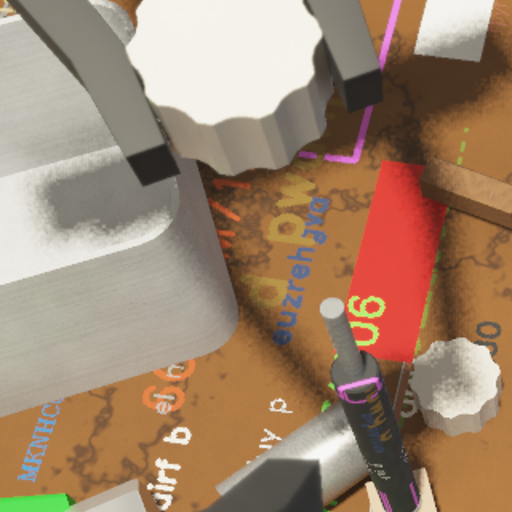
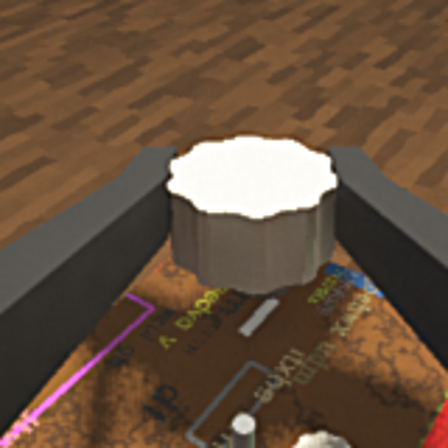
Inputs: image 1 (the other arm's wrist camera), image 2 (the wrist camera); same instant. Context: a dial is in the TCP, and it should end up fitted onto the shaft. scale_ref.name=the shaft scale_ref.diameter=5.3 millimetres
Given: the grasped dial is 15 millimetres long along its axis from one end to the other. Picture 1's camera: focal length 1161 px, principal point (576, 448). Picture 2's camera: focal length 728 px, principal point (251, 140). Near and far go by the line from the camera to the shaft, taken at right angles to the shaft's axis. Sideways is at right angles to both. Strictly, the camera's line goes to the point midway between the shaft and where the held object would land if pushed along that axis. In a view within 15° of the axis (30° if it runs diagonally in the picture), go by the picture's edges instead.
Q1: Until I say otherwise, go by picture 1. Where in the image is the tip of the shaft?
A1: (331, 307)

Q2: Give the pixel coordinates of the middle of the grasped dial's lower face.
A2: (244, 97)

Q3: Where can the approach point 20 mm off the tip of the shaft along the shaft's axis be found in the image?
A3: (314, 259)

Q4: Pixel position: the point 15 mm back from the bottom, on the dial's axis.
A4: (225, 43)

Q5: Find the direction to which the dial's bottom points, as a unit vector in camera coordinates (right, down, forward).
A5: [-0.07, 0.30, 0.95]

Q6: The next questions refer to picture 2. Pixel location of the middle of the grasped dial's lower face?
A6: (252, 244)

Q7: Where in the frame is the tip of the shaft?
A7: (243, 424)

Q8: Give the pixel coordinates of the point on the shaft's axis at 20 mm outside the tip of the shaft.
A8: (244, 366)

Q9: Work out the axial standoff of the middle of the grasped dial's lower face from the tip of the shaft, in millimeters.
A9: 62.0 mm

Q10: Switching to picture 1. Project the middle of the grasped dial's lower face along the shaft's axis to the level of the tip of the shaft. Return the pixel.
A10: (313, 282)

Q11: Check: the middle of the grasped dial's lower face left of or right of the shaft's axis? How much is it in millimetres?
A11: Left, 1.9 mm

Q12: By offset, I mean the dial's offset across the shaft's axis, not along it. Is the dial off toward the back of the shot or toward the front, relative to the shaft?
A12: Toward the back

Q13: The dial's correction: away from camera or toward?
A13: Toward the camera.

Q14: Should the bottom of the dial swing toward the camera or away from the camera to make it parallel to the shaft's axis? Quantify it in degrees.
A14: Toward, 6°
